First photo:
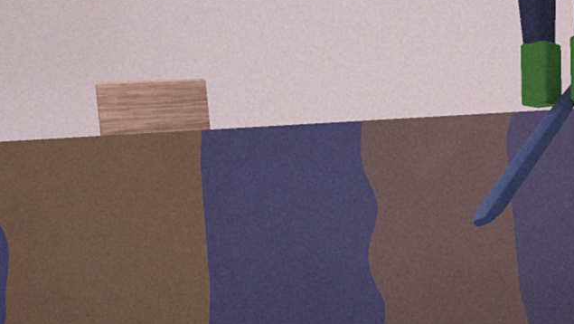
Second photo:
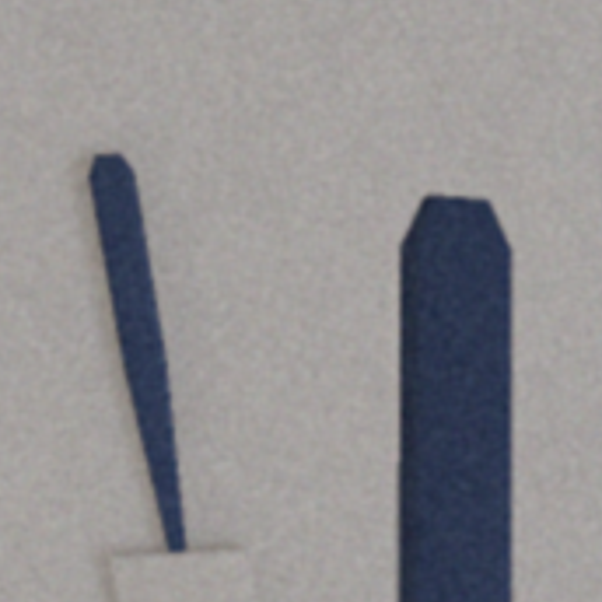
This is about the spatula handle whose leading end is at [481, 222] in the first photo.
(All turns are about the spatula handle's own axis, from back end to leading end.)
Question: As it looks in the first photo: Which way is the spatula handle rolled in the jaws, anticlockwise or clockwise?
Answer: anticlockwise

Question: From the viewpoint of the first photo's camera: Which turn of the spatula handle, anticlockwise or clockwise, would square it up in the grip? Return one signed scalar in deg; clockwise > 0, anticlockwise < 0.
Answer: 17.9
